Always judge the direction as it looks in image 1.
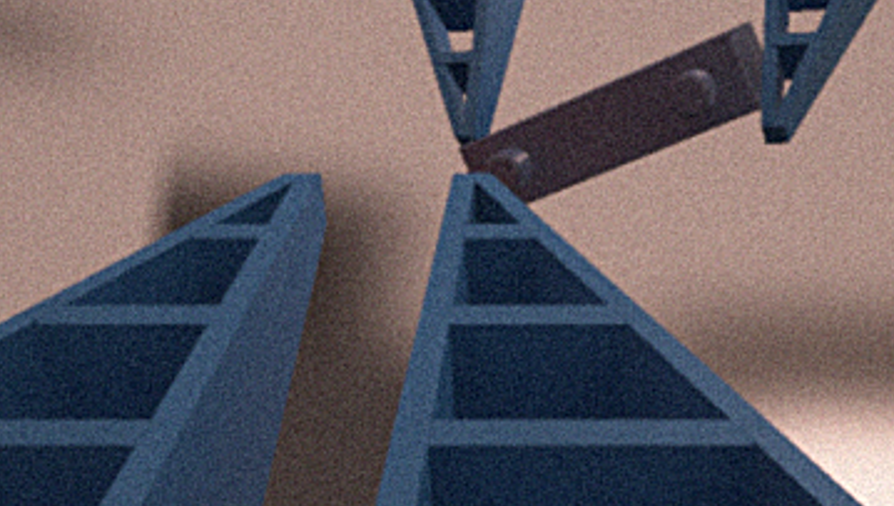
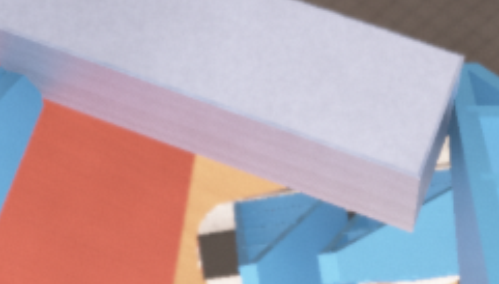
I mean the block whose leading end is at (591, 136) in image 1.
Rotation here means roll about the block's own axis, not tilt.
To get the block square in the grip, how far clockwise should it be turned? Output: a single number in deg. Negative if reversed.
+20
